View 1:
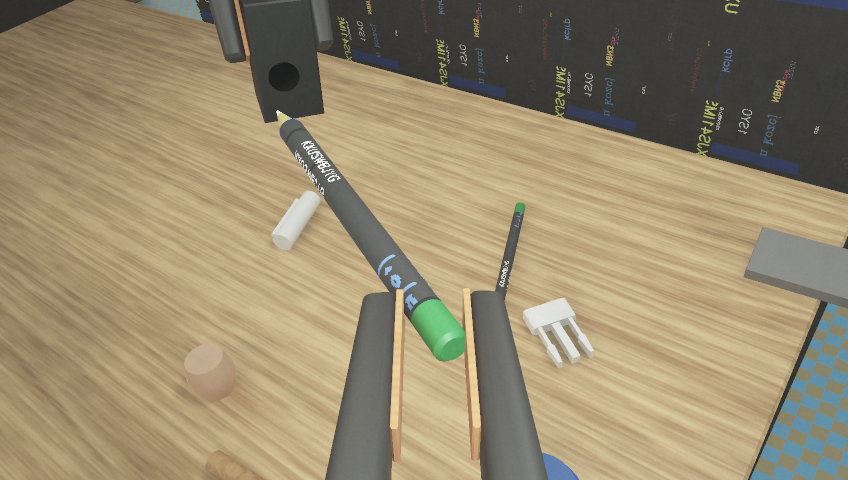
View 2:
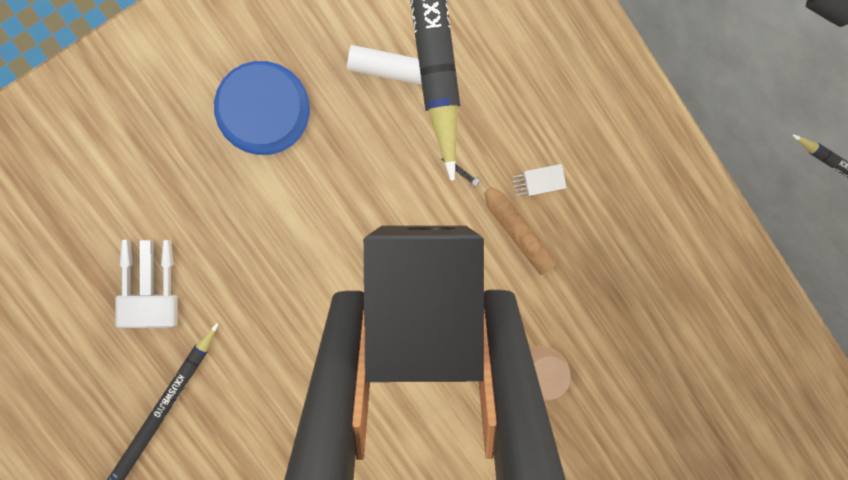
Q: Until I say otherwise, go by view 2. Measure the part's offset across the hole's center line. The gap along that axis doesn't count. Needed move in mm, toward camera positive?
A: 7 mm
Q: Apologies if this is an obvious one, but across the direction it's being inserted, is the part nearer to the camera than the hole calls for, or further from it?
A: further
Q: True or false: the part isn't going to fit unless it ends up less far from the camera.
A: True
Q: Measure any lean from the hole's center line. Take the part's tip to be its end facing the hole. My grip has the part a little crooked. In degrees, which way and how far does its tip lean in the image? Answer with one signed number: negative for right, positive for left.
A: -8°
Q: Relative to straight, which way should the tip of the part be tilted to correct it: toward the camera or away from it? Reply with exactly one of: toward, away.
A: toward
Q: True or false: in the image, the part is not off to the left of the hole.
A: True
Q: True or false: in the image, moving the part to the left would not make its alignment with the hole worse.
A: True
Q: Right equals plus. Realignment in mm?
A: -5 mm
